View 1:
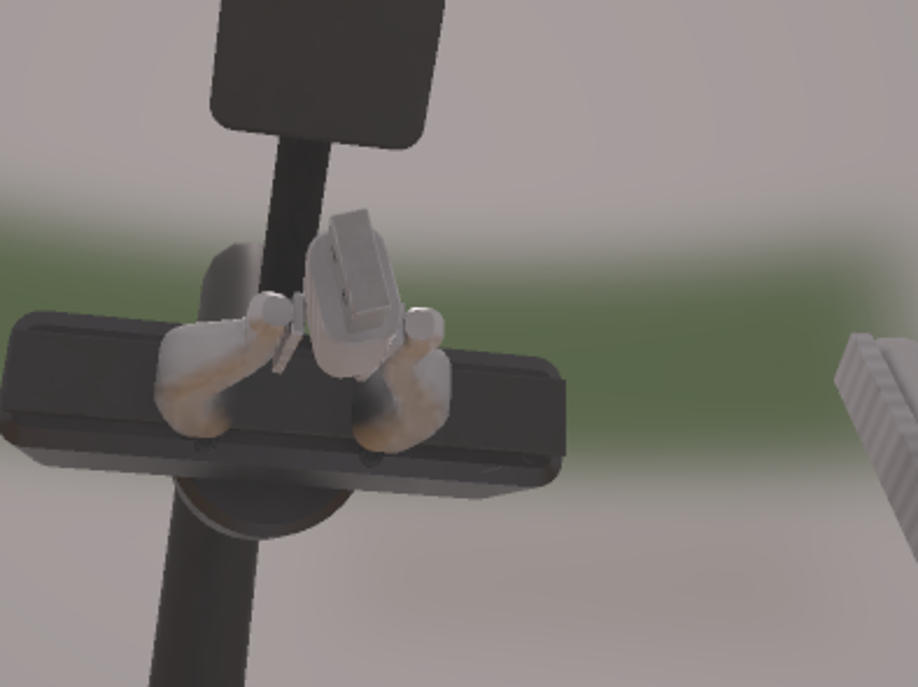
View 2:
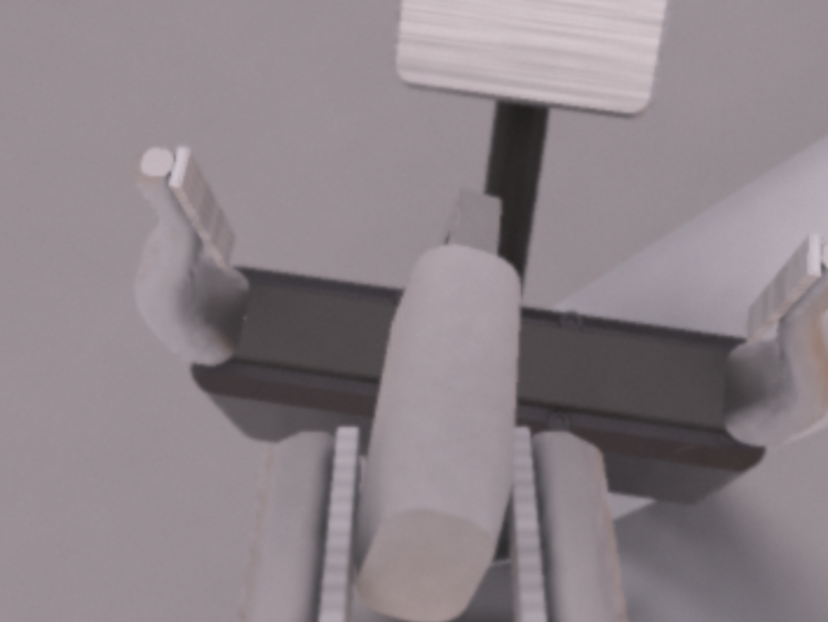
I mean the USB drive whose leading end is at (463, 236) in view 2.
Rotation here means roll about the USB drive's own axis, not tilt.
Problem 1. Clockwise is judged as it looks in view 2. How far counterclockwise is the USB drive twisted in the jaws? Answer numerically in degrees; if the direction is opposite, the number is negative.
-17.3

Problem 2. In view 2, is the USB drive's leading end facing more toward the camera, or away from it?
Away
